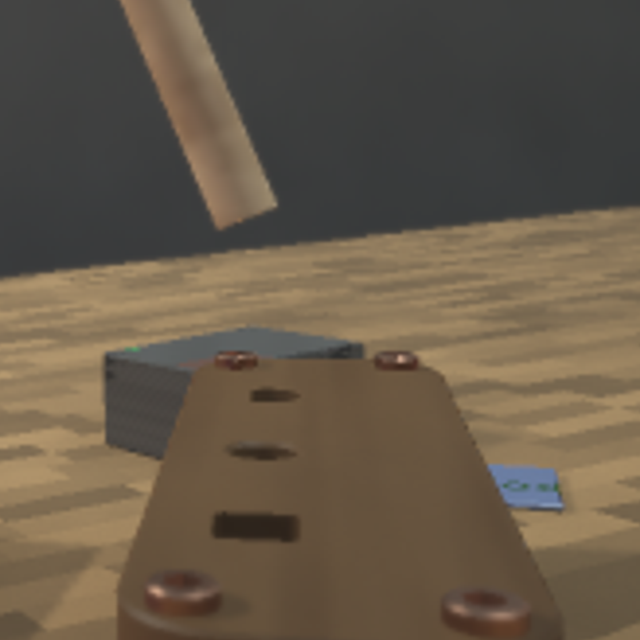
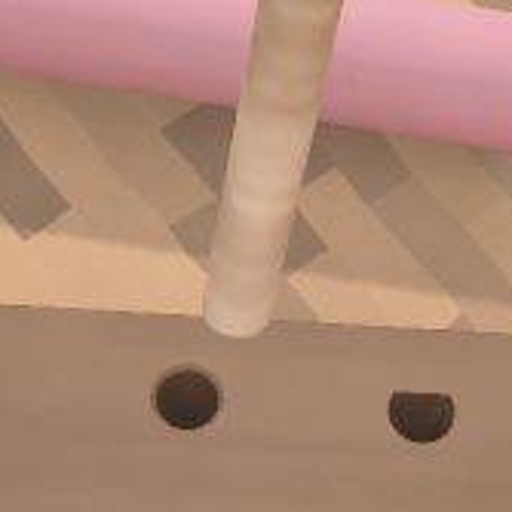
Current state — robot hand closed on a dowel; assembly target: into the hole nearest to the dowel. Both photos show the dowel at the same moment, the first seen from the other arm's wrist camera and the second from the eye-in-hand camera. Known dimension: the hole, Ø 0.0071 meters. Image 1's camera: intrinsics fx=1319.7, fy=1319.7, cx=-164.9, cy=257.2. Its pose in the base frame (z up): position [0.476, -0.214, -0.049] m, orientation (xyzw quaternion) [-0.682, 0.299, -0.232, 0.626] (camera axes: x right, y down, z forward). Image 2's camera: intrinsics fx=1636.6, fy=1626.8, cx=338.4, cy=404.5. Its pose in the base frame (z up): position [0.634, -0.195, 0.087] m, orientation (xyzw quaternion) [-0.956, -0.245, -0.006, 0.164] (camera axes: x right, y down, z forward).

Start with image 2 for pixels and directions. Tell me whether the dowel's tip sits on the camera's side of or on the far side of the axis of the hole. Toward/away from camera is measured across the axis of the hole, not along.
Far side
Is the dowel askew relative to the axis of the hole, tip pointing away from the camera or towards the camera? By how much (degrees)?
21.1° towards
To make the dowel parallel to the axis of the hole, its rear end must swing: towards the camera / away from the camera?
Towards
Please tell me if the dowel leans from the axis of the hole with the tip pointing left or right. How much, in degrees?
5.3° left
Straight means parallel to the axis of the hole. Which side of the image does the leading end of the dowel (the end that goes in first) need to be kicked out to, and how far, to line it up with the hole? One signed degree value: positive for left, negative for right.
-5.3°
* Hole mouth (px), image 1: (263, 449)
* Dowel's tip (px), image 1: (247, 218)
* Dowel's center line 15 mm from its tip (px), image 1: (194, 93)
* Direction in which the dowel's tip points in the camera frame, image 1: [0.36, 0.93, -0.10]
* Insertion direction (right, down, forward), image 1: [0.06, 0.99, 0.11]
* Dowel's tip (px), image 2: (235, 311)
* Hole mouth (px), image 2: (187, 398)
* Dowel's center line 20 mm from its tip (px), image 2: (266, 162)
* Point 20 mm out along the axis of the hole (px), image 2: (188, 336)
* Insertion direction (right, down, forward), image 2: [-0.09, 0.31, 0.95]
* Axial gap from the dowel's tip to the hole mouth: 24.8 mm
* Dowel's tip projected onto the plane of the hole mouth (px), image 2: (228, 390)
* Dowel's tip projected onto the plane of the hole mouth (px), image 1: (253, 438)
